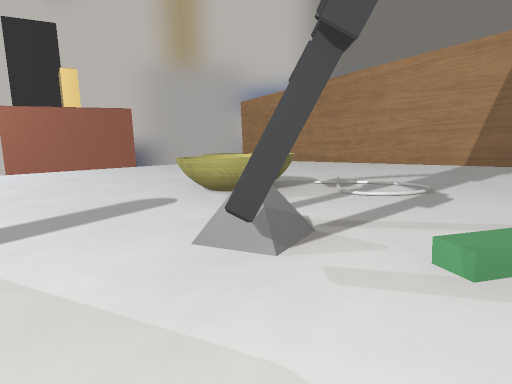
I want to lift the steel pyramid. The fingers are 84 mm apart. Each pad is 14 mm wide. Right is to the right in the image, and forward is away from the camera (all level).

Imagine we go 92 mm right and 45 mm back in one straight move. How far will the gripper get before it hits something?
All the way
